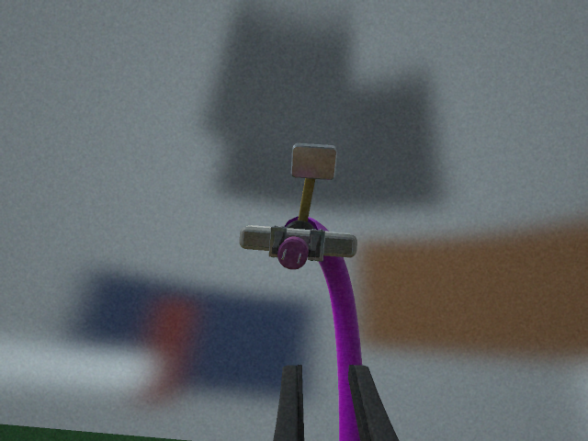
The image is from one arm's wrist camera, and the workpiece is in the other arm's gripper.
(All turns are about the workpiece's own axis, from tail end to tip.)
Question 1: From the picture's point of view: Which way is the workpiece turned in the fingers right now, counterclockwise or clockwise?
Clockwise

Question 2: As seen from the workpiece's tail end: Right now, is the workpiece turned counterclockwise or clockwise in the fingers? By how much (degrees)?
10° counterclockwise

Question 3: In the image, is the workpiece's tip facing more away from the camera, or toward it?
Toward

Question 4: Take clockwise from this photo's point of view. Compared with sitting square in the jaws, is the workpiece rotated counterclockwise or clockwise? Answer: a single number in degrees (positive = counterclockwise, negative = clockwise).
-10
